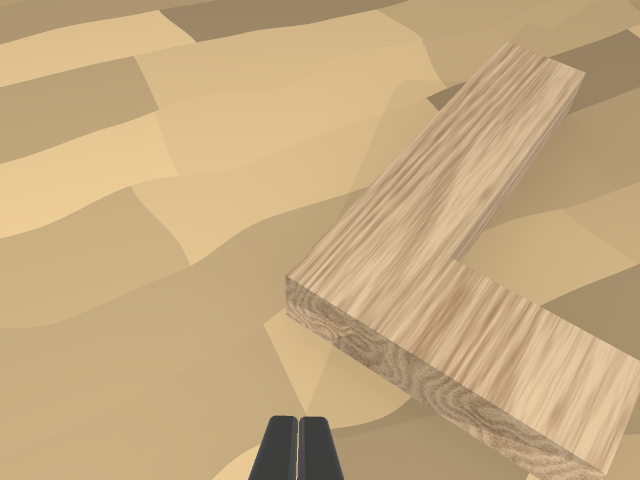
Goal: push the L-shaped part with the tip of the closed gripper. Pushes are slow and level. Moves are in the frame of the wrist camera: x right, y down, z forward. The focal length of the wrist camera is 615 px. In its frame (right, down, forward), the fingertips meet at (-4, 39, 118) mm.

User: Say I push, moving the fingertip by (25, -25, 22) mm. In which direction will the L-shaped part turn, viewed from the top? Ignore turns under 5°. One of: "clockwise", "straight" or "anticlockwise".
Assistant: straight
